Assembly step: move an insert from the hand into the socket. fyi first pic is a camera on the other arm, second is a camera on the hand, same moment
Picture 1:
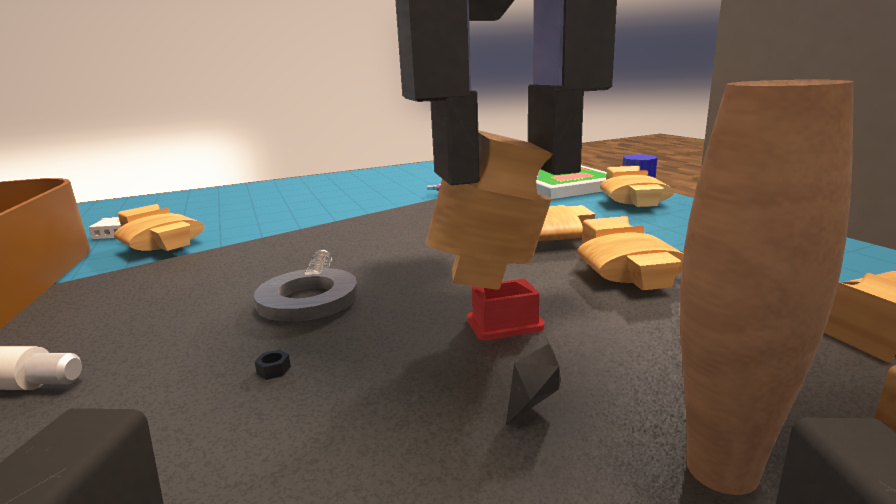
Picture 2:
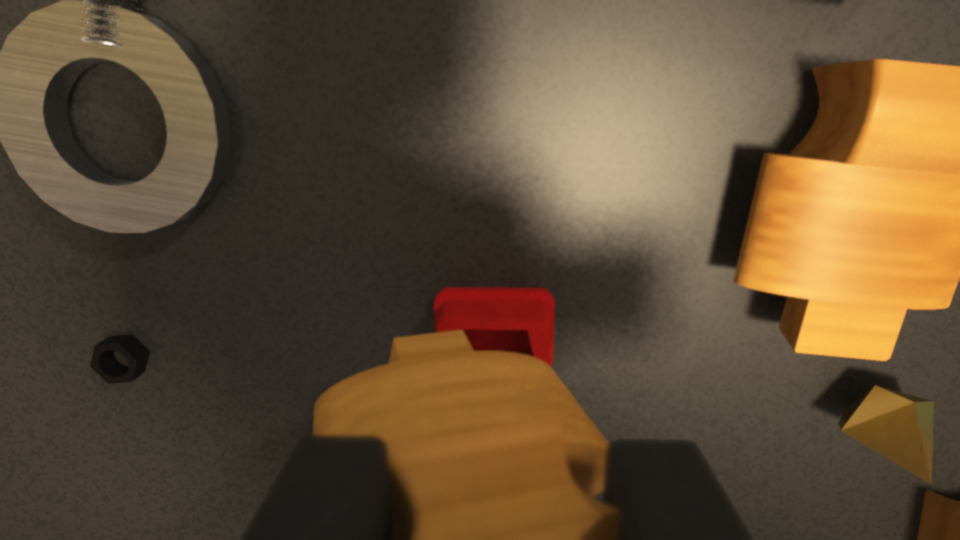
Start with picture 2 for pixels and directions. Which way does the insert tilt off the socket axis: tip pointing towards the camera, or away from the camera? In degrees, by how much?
towards, 1.0 degrees

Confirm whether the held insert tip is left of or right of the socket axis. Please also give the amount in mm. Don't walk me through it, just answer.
left, 12.4 mm

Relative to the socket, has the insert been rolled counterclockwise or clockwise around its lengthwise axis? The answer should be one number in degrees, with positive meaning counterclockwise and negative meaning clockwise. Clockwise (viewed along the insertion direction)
0.0

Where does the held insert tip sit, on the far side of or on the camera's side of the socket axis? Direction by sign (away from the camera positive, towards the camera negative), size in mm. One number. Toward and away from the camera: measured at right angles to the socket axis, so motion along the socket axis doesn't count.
-0.1

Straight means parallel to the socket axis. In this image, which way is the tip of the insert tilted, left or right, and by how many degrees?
Left, 17.0 degrees

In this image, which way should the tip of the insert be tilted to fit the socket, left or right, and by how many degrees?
Right, 17.0 degrees
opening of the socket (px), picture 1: (504, 289)
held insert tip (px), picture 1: (471, 280)
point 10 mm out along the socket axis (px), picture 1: (504, 264)
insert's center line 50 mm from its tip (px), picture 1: (510, 147)
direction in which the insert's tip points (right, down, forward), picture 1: [-0.25, 0.91, 0.32]
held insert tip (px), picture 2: (429, 359)
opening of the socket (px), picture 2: (493, 357)
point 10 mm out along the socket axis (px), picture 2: (493, 382)
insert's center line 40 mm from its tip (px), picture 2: (485, 518)
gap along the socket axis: 4.9 mm
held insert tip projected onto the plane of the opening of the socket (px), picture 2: (432, 348)
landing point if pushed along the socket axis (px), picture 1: (472, 292)

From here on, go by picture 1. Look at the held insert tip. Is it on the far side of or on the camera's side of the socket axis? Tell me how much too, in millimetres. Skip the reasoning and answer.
camera's side, 2.0 mm

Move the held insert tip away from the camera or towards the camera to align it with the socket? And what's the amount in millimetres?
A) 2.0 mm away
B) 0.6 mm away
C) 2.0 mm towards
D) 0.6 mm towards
A
